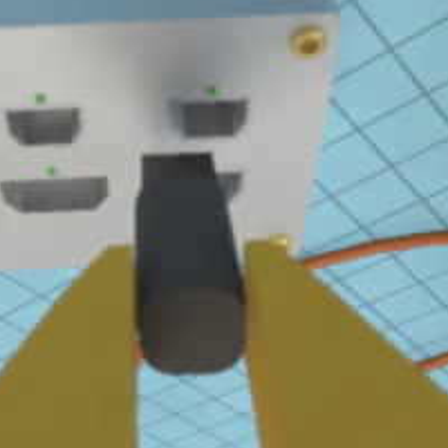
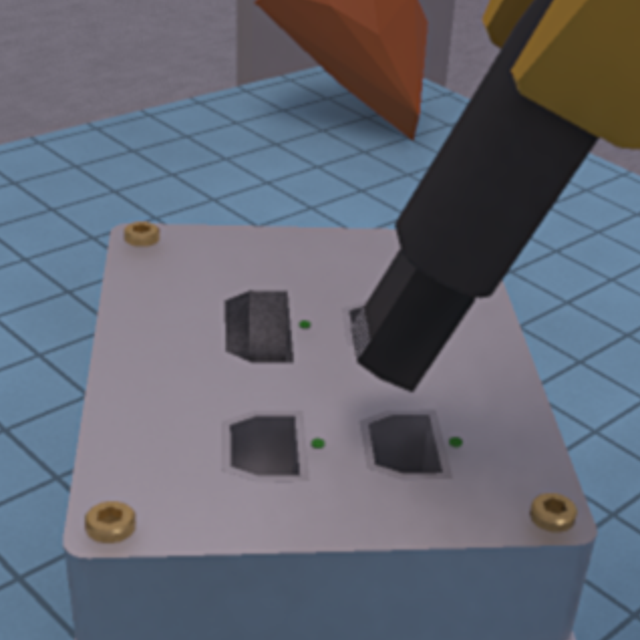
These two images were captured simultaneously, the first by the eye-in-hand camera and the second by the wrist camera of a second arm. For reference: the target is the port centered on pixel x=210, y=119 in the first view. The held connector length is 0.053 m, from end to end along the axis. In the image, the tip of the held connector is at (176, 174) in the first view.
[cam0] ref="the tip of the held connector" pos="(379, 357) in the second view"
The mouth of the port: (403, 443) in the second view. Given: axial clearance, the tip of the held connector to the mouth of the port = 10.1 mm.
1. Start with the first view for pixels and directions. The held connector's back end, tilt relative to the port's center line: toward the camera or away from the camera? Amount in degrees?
Toward, 25°

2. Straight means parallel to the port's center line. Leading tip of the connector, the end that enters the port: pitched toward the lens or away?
Away
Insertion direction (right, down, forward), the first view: [-0.04, -0.81, 0.58]
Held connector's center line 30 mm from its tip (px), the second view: (495, 178)

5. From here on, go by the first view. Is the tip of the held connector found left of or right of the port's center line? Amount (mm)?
Left, 7.1 mm

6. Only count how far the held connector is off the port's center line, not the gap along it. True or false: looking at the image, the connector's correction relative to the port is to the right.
True
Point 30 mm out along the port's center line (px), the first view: (225, 249)
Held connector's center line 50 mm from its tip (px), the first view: (191, 321)

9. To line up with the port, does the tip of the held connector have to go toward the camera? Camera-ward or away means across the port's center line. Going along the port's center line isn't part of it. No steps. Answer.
Yes

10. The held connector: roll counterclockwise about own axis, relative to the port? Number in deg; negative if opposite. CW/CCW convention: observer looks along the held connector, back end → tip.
0
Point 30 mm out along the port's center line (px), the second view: (424, 255)
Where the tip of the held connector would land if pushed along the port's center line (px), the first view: (173, 134)
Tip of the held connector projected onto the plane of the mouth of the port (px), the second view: (374, 414)

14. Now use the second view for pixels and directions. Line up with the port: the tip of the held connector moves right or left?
Right

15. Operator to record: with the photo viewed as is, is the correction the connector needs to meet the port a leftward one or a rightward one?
Rightward
